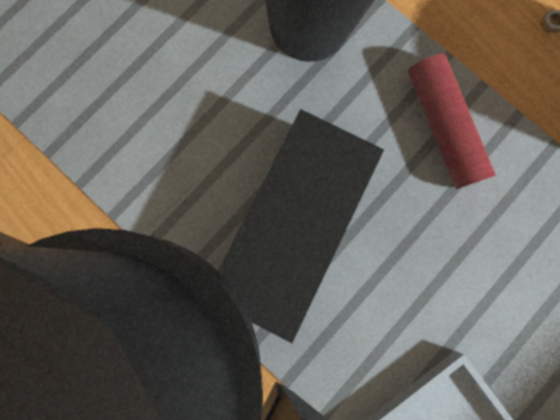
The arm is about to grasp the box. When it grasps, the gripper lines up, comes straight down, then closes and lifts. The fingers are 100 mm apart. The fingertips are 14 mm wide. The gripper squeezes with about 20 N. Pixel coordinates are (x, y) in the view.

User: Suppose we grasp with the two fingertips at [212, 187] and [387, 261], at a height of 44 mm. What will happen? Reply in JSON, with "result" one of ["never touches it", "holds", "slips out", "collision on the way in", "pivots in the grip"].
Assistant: {"result": "never touches it"}
